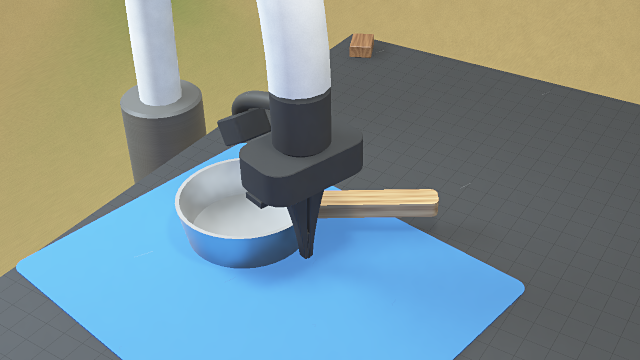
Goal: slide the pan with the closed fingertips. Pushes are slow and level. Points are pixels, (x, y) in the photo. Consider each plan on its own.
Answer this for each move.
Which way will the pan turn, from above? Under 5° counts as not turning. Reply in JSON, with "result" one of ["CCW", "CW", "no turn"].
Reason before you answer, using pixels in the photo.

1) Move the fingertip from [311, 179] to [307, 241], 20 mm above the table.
Center of mass: [258, 217]
Looking along the push, its line passes 45 mm left of the center of mass.
Pushing on the left turns it clockwise.
Answer: {"result": "CW"}

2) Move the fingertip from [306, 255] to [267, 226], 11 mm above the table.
Center of mass: [258, 217]
The line of the push goes through the center of mass.
That leaves almost no lever to turn it.
Answer: {"result": "no turn"}
